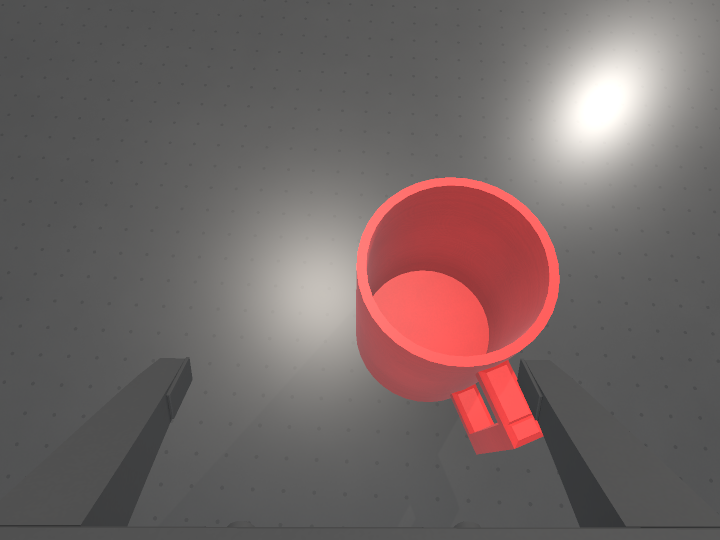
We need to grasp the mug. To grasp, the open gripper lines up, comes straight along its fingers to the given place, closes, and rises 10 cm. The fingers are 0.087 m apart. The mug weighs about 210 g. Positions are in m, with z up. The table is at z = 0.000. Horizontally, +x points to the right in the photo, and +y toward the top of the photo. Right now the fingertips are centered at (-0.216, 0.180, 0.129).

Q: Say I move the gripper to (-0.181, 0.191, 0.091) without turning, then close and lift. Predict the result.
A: It slips out as the fingers close.

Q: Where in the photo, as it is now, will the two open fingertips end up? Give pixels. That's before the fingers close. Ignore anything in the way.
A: (328, 357) and (583, 358)

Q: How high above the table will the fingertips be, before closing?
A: 0.091 m

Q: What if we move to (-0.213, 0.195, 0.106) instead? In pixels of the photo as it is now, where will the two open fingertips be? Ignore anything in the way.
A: (225, 333) and (500, 334)

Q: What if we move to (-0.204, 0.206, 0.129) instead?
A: (242, 275) and (548, 277)

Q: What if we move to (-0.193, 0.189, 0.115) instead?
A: (283, 347) and (576, 349)

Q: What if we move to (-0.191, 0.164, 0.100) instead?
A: (294, 439) and (578, 440)
